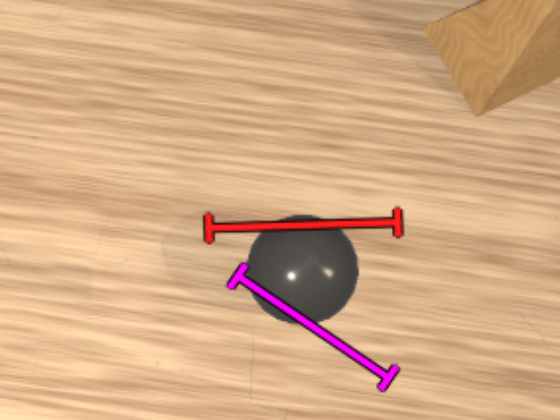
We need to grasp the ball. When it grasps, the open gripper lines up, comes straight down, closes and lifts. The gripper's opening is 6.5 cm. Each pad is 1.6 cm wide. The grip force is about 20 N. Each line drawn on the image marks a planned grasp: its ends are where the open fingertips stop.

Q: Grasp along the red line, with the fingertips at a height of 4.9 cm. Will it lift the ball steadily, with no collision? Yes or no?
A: No
